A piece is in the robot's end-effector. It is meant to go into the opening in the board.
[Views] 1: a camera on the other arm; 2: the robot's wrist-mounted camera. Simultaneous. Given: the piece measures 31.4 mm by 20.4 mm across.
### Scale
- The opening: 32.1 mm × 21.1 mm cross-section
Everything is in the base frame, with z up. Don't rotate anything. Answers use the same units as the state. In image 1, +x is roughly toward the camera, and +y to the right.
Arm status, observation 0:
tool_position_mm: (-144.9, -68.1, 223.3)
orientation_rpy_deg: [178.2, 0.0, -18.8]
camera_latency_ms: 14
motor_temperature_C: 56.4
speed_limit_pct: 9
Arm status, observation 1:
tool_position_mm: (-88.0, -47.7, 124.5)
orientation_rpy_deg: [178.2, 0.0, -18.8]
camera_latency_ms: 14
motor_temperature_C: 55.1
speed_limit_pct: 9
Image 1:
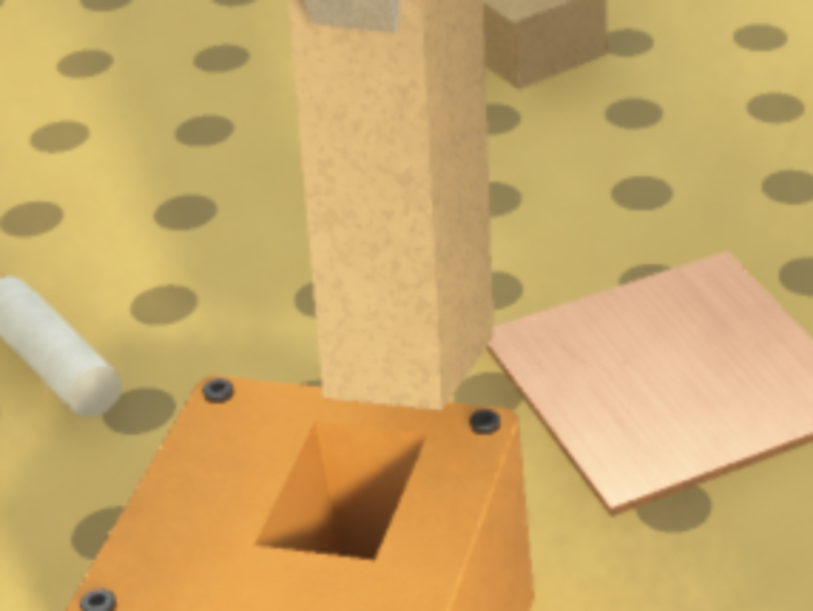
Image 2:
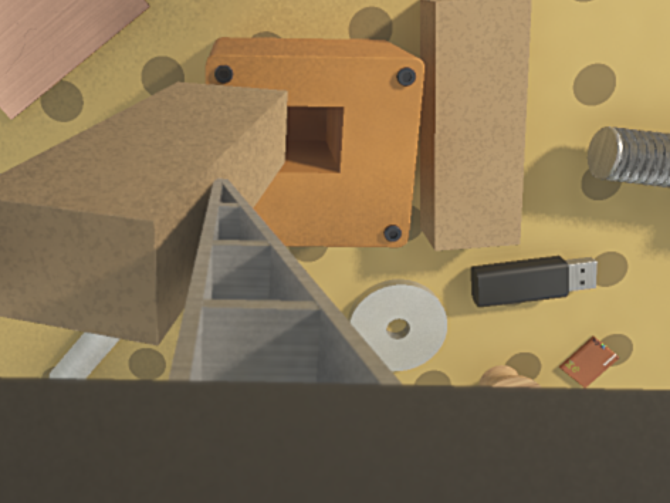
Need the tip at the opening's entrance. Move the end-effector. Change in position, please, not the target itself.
(14.0, -13.7, -13.8)

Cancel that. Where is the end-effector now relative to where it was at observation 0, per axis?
(56.9, 20.4, -98.8)

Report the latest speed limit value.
9%

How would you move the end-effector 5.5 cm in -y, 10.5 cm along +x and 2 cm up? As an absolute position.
(17.0, -102.7, 144.5)
